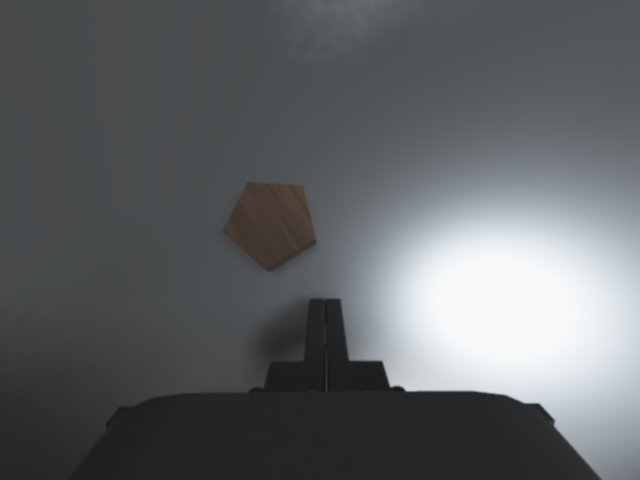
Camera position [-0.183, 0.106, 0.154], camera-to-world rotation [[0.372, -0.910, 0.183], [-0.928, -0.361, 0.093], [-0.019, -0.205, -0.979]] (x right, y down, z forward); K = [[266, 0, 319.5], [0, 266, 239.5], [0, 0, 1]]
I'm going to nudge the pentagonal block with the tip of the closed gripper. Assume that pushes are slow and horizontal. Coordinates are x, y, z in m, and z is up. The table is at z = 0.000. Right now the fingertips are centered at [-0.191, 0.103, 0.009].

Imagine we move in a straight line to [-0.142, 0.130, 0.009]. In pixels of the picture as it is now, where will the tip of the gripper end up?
[311, 210]

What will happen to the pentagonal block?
It slides, and turns counterclockwise by about 40° (seen from above).
